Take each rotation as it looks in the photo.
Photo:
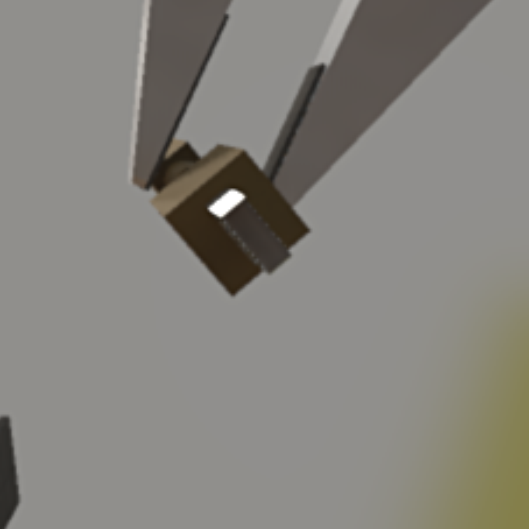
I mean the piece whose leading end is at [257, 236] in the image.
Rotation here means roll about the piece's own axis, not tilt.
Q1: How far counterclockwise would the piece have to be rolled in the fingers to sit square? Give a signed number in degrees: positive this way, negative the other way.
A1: 25
